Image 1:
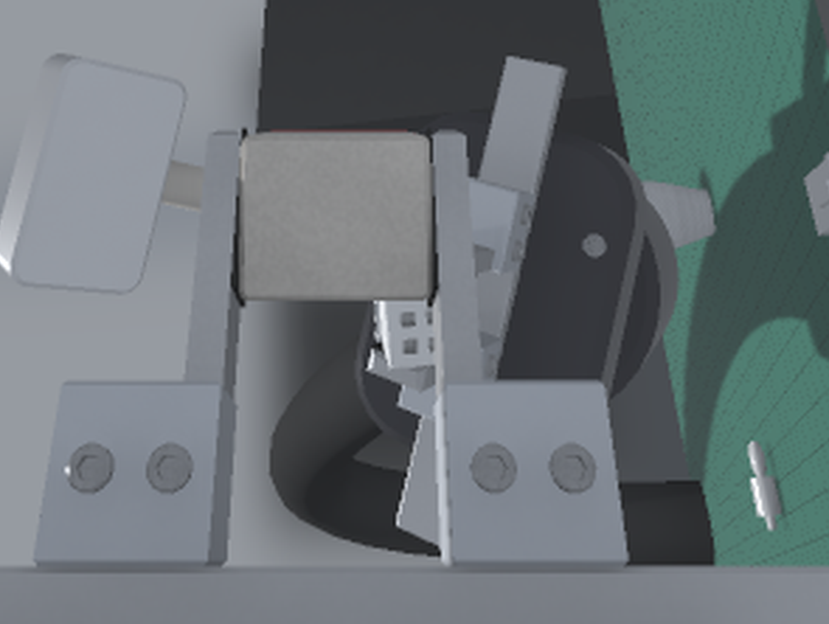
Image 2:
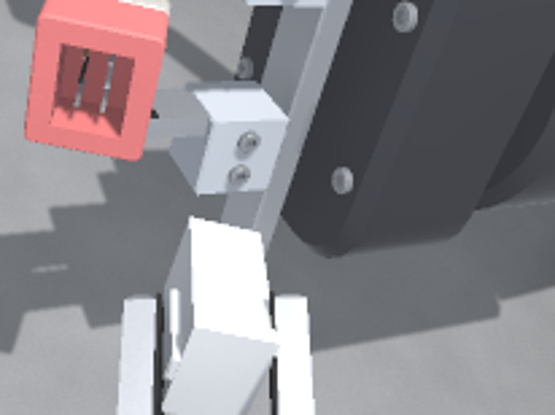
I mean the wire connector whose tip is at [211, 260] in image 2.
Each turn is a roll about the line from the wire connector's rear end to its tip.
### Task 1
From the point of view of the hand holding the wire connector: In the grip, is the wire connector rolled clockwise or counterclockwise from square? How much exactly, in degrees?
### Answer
Clockwise, 19°
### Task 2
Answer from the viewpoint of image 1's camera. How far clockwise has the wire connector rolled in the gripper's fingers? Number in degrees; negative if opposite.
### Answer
-19
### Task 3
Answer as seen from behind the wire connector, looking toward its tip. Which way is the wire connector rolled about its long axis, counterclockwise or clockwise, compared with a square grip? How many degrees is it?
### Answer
Clockwise, 19°
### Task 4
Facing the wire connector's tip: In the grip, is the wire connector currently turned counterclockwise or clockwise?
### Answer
Counterclockwise
